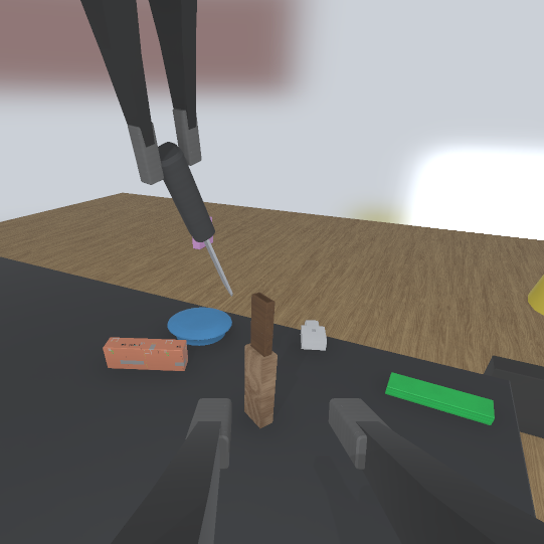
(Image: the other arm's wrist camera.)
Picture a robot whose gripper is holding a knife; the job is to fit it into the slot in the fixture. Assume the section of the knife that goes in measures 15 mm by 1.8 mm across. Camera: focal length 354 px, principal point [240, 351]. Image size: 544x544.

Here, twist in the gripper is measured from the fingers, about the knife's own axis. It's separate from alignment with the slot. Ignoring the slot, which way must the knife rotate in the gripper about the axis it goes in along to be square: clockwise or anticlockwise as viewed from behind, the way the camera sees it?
anticlockwise
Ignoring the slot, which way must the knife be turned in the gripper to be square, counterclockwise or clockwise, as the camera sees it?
It must be turned counterclockwise in the gripper.
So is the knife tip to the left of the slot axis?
yes
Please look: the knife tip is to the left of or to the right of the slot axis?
left
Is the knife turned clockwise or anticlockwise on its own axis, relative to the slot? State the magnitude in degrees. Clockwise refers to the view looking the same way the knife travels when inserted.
clockwise, 8°
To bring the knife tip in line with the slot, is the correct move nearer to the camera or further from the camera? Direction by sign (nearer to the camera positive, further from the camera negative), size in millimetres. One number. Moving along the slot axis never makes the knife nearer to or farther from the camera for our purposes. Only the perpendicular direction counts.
+1.7
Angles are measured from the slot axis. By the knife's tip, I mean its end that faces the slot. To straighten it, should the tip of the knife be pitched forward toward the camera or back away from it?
The tip should be pitched forward toward the camera.
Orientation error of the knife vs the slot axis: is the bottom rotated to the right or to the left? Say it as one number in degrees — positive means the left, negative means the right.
-14
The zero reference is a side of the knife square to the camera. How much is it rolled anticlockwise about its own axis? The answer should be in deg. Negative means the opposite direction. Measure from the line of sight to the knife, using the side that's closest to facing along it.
+8
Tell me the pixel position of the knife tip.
[230, 294]
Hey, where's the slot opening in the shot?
[263, 297]
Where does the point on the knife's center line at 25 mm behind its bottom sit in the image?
[221, 274]
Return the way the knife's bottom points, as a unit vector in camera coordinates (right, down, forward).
[0.26, 0.48, 0.84]
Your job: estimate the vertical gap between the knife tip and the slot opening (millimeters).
1.9 mm
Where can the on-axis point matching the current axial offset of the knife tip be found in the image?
[263, 295]
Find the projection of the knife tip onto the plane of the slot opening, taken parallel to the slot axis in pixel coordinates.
[230, 296]
